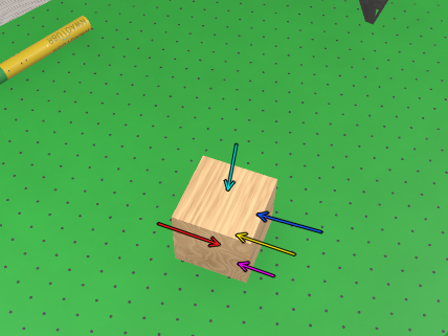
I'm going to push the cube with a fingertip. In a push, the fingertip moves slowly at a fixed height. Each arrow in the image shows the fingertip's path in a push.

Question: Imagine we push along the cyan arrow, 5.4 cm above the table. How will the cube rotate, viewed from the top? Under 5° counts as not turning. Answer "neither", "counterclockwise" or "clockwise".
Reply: neither
